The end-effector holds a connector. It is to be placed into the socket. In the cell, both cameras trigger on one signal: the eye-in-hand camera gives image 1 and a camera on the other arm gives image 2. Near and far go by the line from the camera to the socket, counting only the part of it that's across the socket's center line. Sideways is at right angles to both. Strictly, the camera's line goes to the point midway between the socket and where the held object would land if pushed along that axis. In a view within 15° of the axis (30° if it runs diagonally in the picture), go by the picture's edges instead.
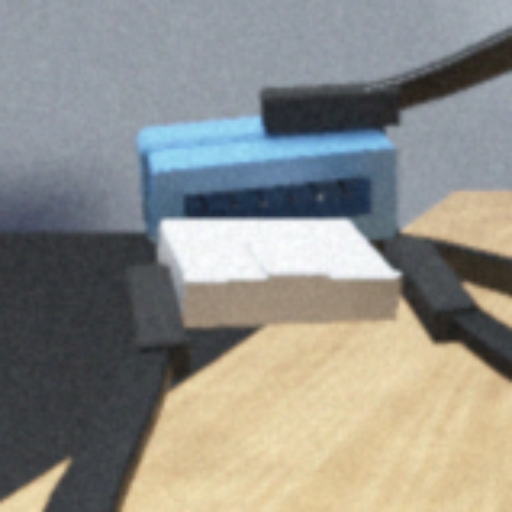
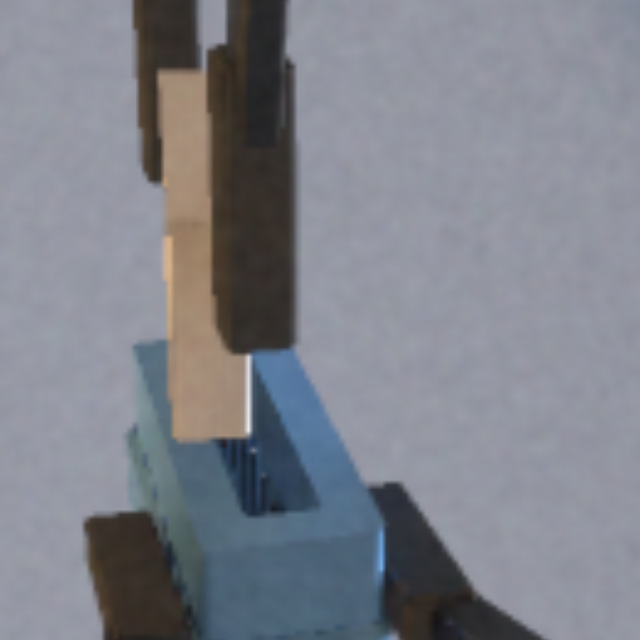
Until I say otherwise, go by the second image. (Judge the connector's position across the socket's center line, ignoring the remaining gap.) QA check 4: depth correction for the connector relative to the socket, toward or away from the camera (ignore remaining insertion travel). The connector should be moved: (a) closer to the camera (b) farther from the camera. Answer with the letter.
a
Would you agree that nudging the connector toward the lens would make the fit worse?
No
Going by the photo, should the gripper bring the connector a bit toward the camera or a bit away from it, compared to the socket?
A bit toward the camera, 5.8 mm.
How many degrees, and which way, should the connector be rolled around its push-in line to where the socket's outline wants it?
8° counterclockwise.
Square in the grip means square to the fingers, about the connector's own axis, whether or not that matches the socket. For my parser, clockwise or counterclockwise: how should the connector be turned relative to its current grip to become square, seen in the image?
counterclockwise
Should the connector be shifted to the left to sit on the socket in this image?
No
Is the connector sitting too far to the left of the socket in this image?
Yes
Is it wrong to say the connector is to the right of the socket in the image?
Yes
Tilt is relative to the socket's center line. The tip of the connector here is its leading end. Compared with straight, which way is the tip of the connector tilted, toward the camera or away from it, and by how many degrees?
Away from the camera, 5°
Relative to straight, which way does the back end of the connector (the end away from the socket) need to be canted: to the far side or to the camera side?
Far side
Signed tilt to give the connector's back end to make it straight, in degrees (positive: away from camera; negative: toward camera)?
+5°
